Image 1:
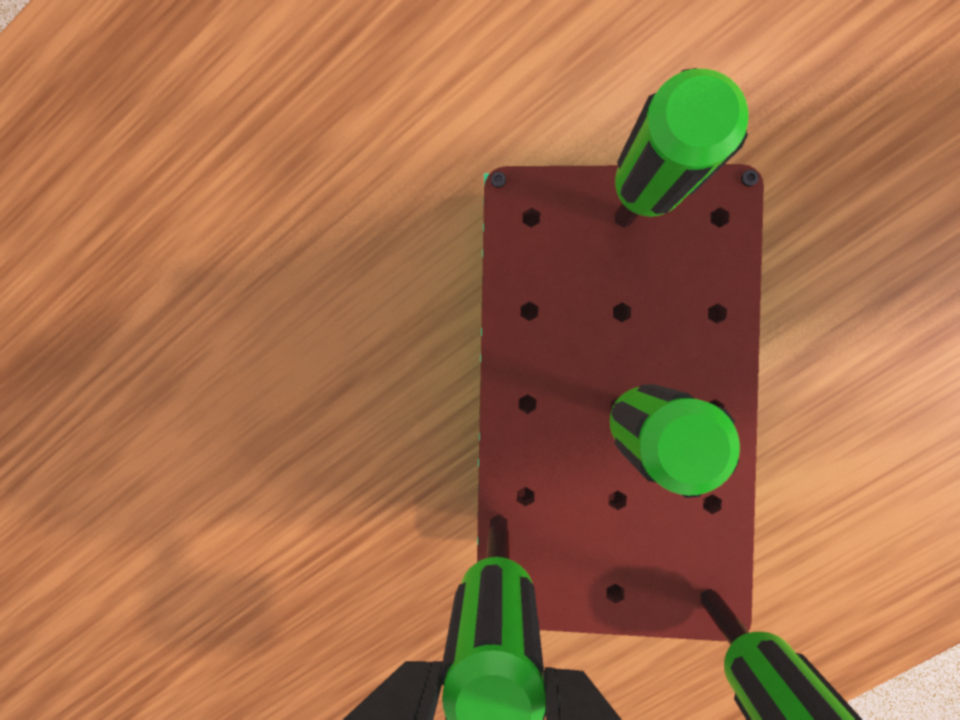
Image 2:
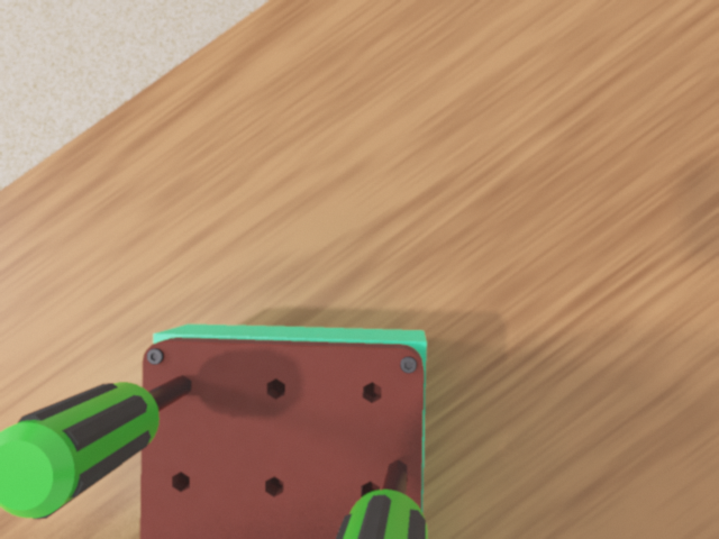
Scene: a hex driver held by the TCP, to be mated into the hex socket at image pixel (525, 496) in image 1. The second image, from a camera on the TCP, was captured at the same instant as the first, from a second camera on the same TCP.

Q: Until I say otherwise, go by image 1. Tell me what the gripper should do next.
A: Tilt the hex driver's rear end 2 degrees left and 3 degrees towards the camera, pivoting on its tip. Move the hex driver 9.2 mm right and 10.2 mm towards the camera. Then push it straight in.
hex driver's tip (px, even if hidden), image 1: x=498, y=523
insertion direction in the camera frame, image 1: [0.08, -0.02, 1.00]
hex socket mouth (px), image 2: x=370, y=491
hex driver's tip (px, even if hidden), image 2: x=398, y=469
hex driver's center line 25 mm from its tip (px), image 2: x=393, y=494
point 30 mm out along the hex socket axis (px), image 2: x=363, y=530
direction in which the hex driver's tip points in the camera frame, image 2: [0.12, 0.04, 0.99]
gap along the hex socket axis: 3.8 mm
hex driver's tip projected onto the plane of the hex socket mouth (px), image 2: x=398, y=466
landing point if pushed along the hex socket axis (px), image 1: x=499, y=520
